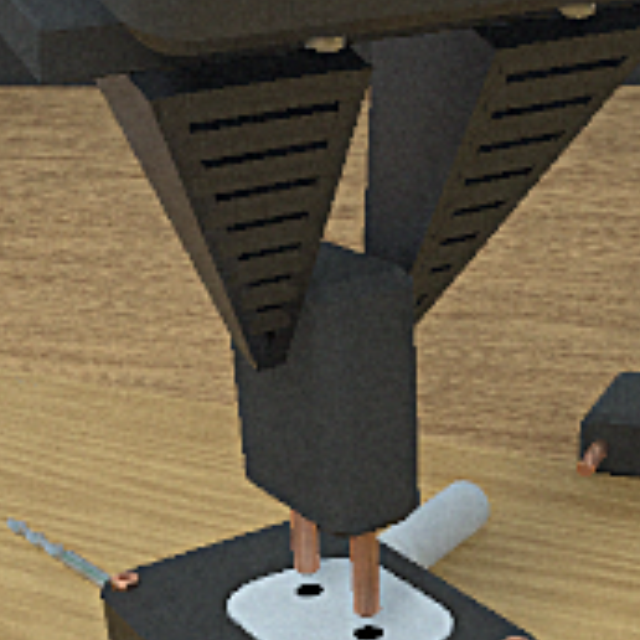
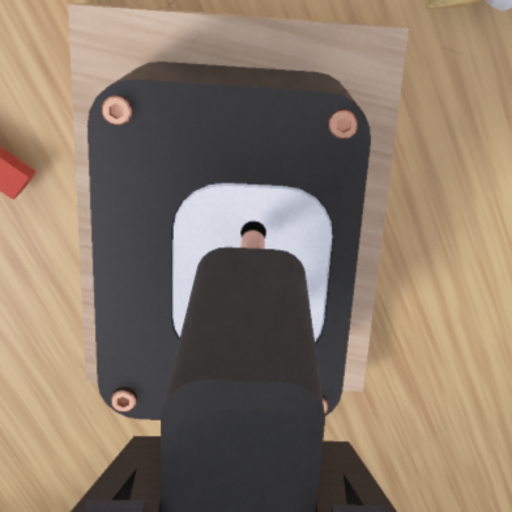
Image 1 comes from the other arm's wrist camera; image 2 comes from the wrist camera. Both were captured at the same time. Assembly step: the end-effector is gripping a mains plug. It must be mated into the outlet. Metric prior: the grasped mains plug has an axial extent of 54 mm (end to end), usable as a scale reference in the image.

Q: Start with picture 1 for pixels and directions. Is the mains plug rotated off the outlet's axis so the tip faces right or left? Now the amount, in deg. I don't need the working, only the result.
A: 0 degrees
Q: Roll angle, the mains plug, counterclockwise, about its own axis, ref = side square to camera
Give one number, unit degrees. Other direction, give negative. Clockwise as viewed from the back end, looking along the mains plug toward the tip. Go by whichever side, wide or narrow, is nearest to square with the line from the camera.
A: 30
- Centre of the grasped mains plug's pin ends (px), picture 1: (336, 590)
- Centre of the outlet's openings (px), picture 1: (337, 611)
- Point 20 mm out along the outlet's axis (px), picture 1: (330, 500)
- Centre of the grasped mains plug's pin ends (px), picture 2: (250, 286)
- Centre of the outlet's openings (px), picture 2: (251, 277)
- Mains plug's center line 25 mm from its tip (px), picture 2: (246, 363)
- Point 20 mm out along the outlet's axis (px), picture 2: (248, 332)
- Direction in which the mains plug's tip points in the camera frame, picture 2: [-0.04, -0.33, 0.94]
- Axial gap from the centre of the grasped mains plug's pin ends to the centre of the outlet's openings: 3.8 mm
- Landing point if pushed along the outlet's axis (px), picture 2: (251, 277)
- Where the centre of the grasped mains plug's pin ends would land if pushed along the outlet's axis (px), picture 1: (337, 611)
